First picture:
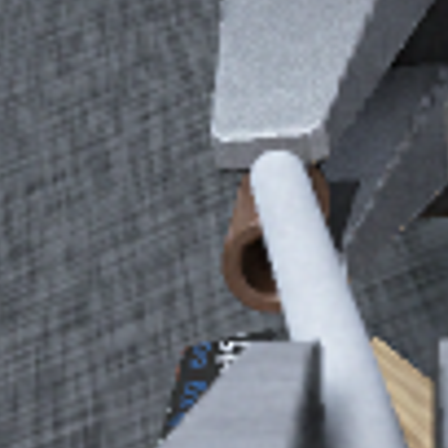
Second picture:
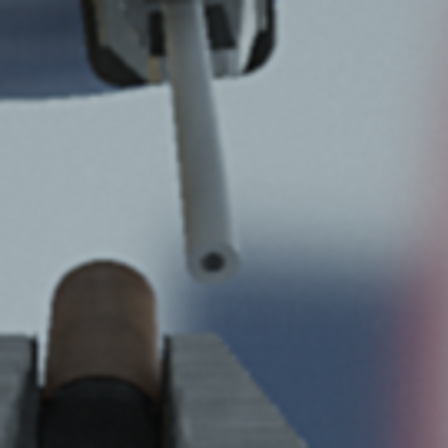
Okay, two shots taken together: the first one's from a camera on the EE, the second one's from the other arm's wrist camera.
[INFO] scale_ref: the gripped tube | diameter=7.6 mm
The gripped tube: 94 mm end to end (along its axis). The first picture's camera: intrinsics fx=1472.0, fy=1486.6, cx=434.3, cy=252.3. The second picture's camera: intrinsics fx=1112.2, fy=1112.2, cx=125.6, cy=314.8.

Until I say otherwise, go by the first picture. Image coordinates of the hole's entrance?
[272, 267]

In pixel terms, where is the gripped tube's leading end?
[278, 177]

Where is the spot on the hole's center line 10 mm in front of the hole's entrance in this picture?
[267, 296]

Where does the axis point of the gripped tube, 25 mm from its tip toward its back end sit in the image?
[299, 245]

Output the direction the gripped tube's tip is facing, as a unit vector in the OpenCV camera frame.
[-0.20, -0.37, 0.91]

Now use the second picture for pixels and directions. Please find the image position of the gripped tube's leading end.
[213, 262]

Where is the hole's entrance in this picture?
[104, 304]

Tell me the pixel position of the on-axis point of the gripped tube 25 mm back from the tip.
[201, 167]

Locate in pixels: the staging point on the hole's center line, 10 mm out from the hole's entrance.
[105, 270]

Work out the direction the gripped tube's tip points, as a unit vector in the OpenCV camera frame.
[0.01, 0.64, -0.77]

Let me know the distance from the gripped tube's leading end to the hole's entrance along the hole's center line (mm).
6

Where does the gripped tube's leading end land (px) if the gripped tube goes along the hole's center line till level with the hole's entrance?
[215, 282]

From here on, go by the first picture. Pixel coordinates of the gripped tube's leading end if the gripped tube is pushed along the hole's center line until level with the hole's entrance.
[280, 163]

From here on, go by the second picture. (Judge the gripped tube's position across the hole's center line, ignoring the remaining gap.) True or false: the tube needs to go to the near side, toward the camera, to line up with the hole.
False

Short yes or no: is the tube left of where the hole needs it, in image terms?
No

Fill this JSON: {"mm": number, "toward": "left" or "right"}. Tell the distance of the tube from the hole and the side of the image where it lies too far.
{"mm": 15, "toward": "right"}

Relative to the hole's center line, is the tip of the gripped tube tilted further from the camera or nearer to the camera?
Further

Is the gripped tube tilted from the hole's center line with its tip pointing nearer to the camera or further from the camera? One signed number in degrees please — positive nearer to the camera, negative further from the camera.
-9.4

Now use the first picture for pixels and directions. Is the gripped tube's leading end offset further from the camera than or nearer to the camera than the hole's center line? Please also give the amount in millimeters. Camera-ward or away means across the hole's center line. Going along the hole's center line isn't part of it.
16 mm nearer

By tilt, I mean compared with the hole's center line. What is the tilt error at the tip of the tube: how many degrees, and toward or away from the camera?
2.2° away from the camera

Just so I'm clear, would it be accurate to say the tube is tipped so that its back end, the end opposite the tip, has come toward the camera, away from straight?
Yes
